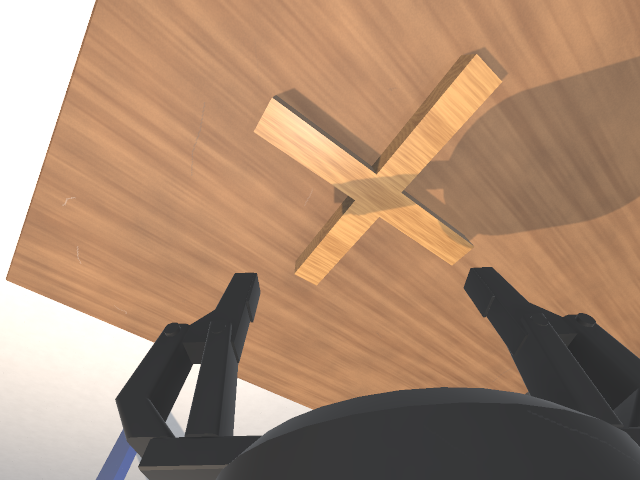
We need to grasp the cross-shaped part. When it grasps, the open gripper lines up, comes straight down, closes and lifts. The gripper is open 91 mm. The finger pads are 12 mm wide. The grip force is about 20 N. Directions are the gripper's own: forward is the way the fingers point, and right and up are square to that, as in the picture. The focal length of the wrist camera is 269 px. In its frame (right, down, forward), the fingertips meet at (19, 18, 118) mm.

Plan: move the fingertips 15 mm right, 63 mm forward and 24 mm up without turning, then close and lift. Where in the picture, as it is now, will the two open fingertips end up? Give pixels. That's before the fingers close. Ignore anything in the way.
(297, 179) and (452, 175)

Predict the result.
It's held firmly, and lifts cleanly.

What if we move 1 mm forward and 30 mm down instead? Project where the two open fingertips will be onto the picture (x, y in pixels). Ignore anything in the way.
(267, 327) and (449, 323)

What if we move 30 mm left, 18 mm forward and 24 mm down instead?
(216, 294) and (384, 291)

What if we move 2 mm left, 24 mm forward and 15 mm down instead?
(268, 273) and (434, 270)

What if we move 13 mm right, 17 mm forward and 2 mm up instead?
(292, 254) and (478, 250)

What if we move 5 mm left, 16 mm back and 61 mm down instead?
(260, 395) and (439, 391)

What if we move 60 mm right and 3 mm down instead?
(395, 284) and (600, 279)

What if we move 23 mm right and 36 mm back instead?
(308, 354) and (588, 348)
